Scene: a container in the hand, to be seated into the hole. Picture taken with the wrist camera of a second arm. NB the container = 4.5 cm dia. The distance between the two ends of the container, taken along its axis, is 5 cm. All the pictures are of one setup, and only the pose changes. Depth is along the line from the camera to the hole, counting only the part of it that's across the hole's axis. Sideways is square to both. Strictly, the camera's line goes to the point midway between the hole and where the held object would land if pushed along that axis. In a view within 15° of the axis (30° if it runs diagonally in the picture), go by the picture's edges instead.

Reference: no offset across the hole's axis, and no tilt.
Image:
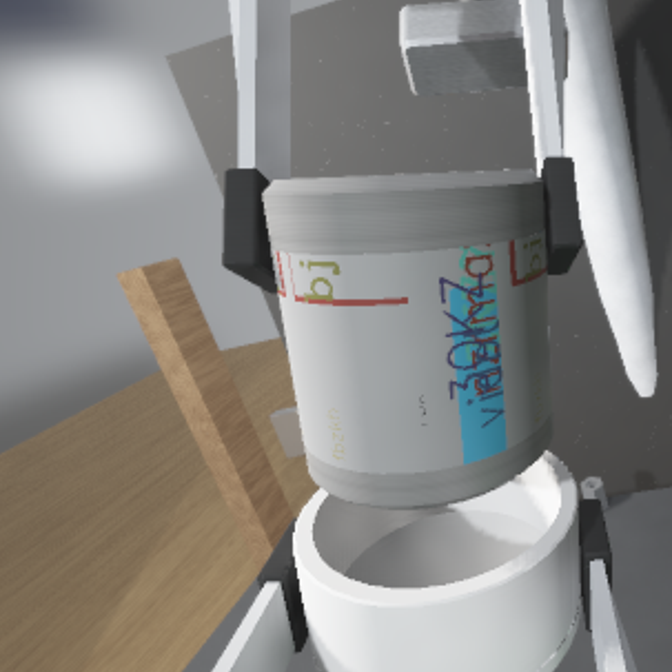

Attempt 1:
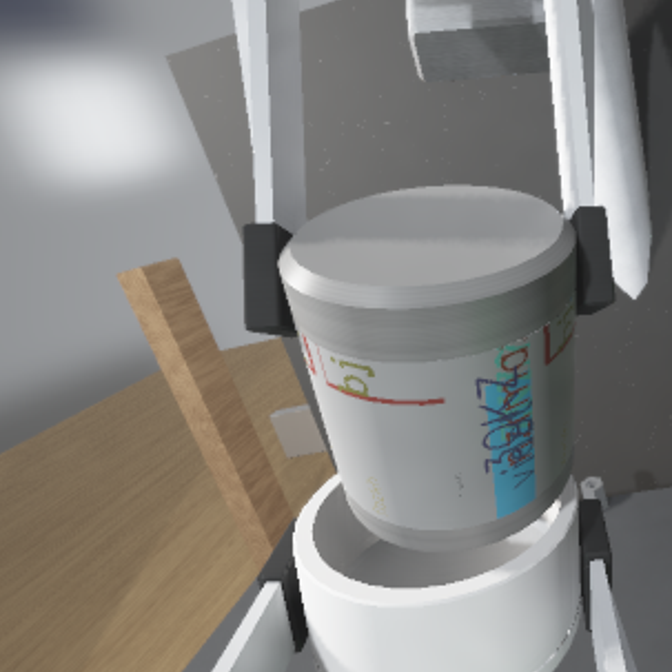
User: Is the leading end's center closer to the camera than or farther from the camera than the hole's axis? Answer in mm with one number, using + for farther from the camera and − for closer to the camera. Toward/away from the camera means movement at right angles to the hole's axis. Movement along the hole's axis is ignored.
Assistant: 3.5
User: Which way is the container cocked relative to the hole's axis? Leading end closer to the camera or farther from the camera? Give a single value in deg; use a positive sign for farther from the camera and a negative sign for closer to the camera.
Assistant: 15.3
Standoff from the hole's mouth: 5.6 mm

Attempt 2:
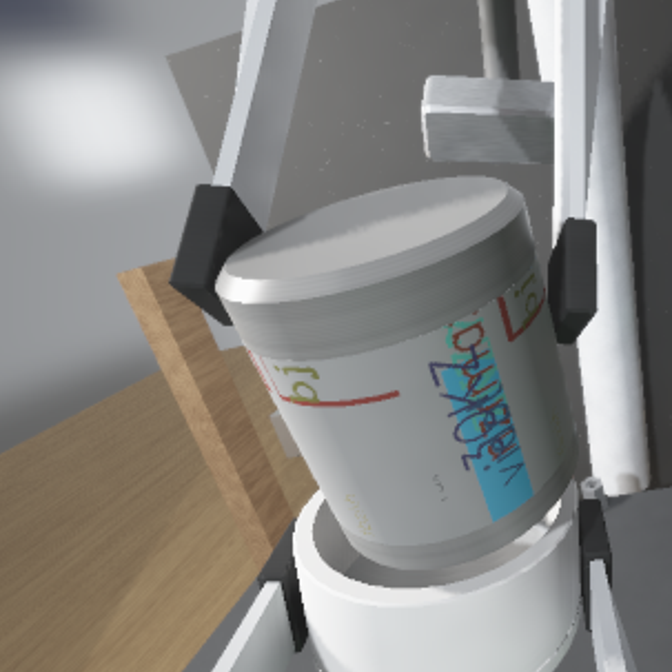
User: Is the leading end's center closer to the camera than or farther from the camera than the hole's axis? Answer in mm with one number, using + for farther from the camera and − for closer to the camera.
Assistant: -3.5
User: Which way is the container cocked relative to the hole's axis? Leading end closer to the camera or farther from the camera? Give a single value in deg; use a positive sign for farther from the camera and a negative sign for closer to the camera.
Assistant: 9.9
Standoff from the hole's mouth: 7.3 mm

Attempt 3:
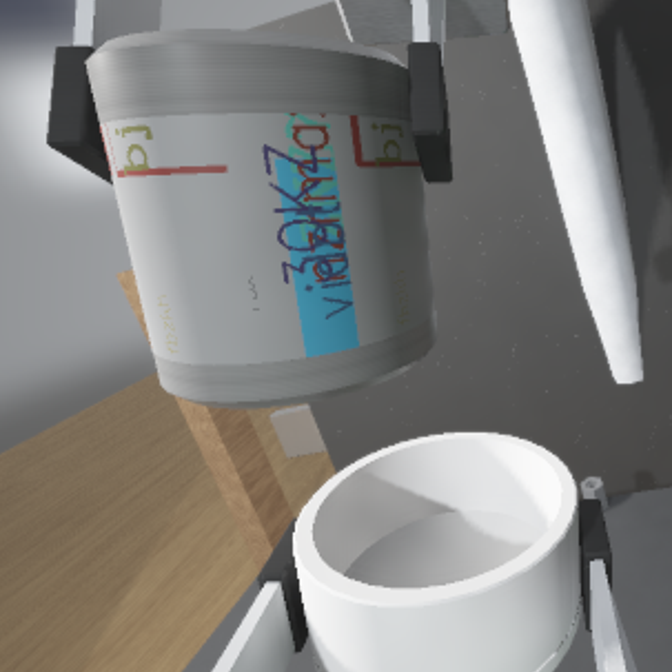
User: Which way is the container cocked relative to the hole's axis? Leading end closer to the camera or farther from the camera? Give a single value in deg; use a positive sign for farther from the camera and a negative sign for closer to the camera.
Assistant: 0.0
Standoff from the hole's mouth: 29.9 mm

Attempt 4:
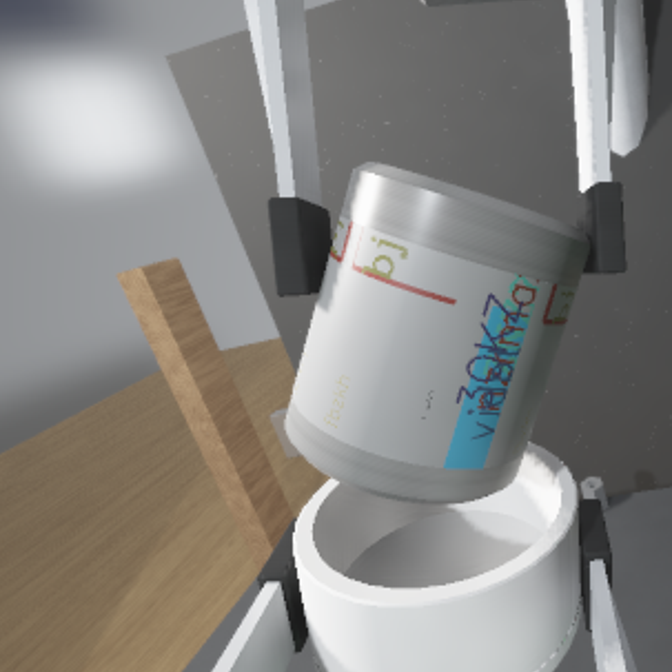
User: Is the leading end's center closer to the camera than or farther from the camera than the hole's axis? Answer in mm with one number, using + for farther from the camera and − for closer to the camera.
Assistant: 4.0
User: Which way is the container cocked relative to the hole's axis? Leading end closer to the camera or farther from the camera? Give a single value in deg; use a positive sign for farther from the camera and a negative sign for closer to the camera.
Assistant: -2.2
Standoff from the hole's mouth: 10.0 mm
